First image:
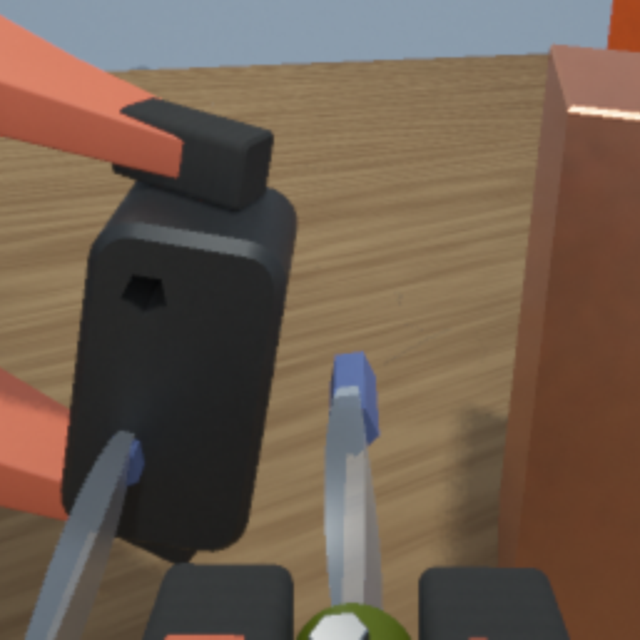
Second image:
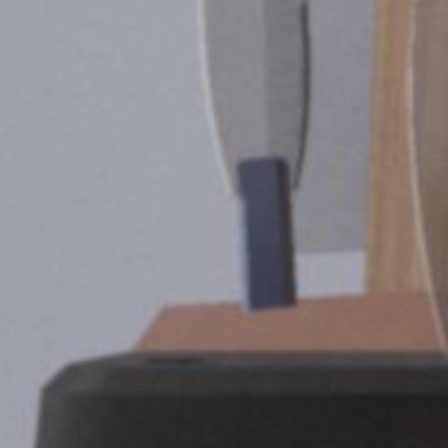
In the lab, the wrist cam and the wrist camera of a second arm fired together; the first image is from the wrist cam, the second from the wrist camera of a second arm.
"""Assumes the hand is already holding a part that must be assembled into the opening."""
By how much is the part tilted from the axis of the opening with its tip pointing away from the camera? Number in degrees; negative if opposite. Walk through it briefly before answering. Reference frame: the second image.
Tip at (269, 309)
20 mm back along its center line: (258, 94)
If it were straight, that would be at (276, 93)
The difference has a component of 0.6 px away from the camera
At about 2.09 px/mm, that's 0.6 / 2.09 = 0.3 mm
Its tail end leans asin(0.3 / 20) = 1° that way, so its tip points towards the camera
Final answer: -1
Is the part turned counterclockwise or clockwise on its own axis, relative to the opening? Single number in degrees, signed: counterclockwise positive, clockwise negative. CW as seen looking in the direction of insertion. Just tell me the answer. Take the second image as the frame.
+17
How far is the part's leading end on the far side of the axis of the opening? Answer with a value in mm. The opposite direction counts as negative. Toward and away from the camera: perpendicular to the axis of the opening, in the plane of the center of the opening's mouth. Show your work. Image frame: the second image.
The second image: tip at (269, 309), opening at (180, 361)
The first image: tip at (352, 370), opening at (144, 295)
Let g be the gap along the axis, d the offset away from the second image's camera, and s the offset to the right in the second image
s ≈ 6.6 mm
In the second image it looks 4.3 mm out along the axis: 1.0 g + 0.05 d = 4.3
In the first image it looks 24.6 mm across the axis (right is positive): 0.91 d + 0.42 s = 24.6
Solving: g = 3.1 mm, d = 24.0 mm
Final answer: +24.0
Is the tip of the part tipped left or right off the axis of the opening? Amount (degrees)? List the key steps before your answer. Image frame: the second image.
Tip at (269, 309)
20 mm back along its center line: (258, 94)
If it were straight, that would be at (276, 93)
The difference has a component of 18.7 px left
At about 10.13 px/mm, that's 18.7 / 10.13 = 1.8 mm
Its tail end leans asin(1.8 / 20) = 5° that way, so its tip points right
Final answer: right, 5 deg
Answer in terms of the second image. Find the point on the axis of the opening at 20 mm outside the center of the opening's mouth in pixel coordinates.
(199, 65)
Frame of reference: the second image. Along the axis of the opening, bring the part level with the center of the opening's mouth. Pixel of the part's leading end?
(268, 345)
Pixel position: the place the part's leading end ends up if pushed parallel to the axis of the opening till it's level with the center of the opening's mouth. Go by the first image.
(352, 356)
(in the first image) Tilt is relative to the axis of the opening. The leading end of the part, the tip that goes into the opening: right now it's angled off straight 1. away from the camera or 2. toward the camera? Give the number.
1
